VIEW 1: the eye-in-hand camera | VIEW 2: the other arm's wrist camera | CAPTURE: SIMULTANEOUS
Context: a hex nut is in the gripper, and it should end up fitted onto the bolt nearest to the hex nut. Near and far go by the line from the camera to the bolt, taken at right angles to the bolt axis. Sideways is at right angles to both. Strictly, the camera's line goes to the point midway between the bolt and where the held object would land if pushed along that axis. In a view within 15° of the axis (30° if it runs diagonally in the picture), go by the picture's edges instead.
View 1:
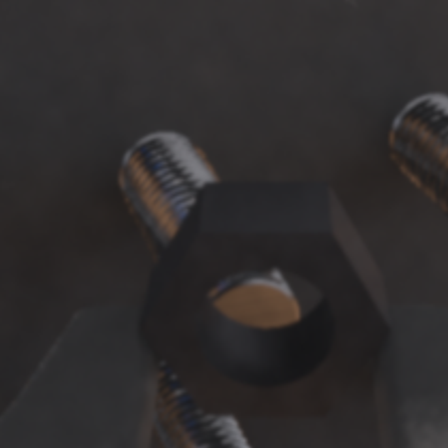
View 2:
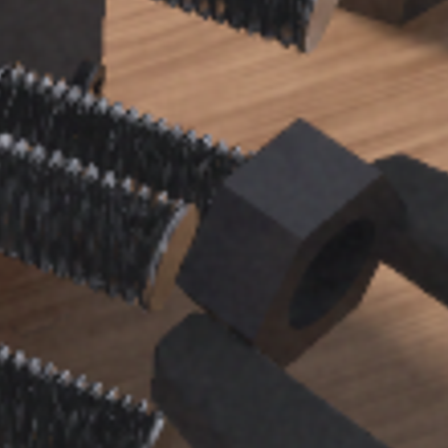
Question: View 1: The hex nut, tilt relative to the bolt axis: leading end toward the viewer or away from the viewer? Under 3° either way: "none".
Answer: away
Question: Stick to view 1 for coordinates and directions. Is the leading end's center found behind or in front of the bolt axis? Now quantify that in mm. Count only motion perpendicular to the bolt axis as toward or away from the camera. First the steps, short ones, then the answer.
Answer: View 1: leading end at (265, 272), bolt at (249, 328)
View 2: leading end at (249, 216), bolt at (174, 259)
Let g be the gap along the axis, d the offset away from view 1's camera, and s the offset to the right in view 1
s ≈ 2.9 mm
In view 1 it looks -2.6 mm out along the axis: 0.6 g + 0.8 d - 0.02 s = -2.6
In view 2 it looks 3.4 mm out along the axis: 0.98 g + 0.21 d + 0.05 s = 3.4
Solving: g = 4.8 mm, d = -6.8 mm
So: in front, 6.8 mm
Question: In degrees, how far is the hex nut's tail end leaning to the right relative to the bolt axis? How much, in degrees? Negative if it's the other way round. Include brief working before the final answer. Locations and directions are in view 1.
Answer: Leading end at (265, 272)
10 mm back along its center line: (265, 361)
If it were straight, that would be at (319, 358)
The difference has a component of 47.9 px to the left
At about 17.67 px/mm, that's 47.9 / 17.67 = 2.7 mm
Its tail end leans asin(2.7 / 10) = 16° that way, so its leading end points to the right
So: -16
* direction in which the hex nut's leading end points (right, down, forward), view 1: [0.01, -0.60, 0.80]
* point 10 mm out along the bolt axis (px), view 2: (314, 313)
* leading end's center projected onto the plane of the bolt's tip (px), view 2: (179, 189)
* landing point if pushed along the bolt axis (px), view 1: (243, 237)
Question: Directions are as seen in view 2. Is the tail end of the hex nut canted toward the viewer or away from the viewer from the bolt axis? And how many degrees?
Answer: toward, 12°
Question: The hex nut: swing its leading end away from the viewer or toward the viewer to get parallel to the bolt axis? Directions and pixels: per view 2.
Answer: toward
